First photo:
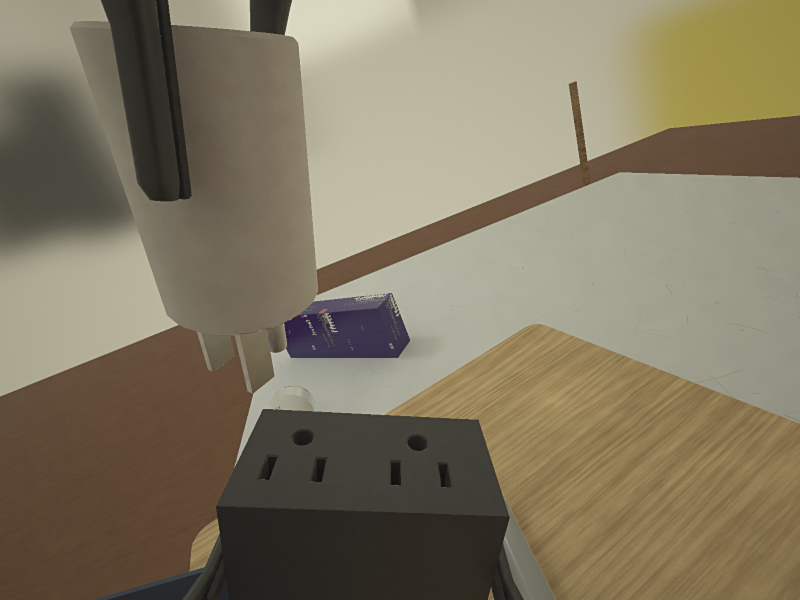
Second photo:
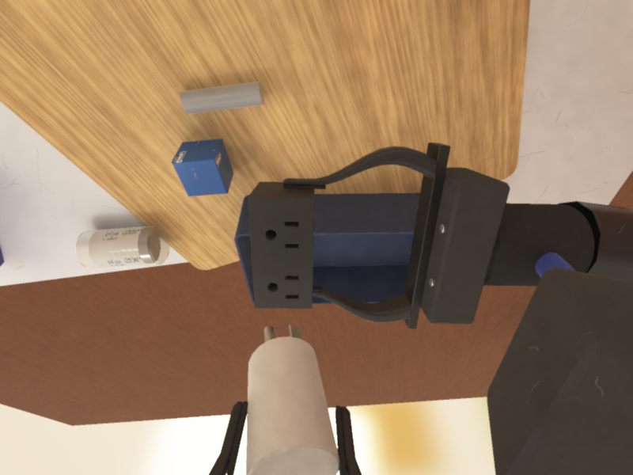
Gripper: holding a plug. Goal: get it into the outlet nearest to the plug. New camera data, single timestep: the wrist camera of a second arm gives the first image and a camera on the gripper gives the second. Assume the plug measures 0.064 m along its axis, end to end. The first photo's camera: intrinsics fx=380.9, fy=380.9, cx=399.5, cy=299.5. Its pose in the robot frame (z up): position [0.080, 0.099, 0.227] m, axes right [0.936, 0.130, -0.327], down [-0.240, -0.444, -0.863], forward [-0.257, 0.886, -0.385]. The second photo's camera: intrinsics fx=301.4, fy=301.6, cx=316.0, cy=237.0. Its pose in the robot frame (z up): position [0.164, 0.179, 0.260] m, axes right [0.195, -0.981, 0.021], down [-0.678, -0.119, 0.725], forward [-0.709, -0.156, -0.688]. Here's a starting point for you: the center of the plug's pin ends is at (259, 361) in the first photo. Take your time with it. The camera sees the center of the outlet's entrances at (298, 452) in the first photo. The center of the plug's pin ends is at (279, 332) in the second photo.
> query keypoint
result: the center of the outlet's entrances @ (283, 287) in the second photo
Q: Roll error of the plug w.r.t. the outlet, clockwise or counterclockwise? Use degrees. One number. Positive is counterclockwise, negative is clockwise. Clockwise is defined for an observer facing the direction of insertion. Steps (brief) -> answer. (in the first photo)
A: Across its tip, its midline runs from (230, 382) to (284, 343)
Matched to the outlet, that would run from (247, 386) to (268, 339)
So it's rolled about 30° clockwise
Final answer: -30
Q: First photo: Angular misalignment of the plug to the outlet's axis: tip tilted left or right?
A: Right
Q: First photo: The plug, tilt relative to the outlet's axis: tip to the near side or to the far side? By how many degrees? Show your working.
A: If it were straight, the plug would be seen about 59° from end-on
It's seen about 51° from end-on
Its back end leans 59 - 51 = 8° to the near side, so its tip points to the far side
Final answer: Far side, 8°
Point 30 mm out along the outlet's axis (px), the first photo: (296, 354)
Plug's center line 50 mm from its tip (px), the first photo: (213, 132)
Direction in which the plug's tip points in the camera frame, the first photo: [-0.05, 0.85, 0.53]
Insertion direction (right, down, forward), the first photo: [-0.08, 0.92, 0.38]
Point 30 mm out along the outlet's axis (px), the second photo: (277, 321)
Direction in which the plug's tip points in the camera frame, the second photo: [-0.18, -0.42, 0.89]
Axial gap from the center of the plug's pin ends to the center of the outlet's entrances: 27.9 mm
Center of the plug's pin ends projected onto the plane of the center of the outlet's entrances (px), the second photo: (284, 300)
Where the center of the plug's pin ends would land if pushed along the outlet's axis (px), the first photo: (265, 452)
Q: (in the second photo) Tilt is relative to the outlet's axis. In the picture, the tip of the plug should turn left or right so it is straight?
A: right
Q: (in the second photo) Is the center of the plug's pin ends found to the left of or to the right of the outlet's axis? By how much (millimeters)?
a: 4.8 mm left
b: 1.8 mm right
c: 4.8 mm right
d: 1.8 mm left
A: b
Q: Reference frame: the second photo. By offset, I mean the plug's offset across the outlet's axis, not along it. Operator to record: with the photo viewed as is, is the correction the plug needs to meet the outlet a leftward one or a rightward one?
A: Leftward
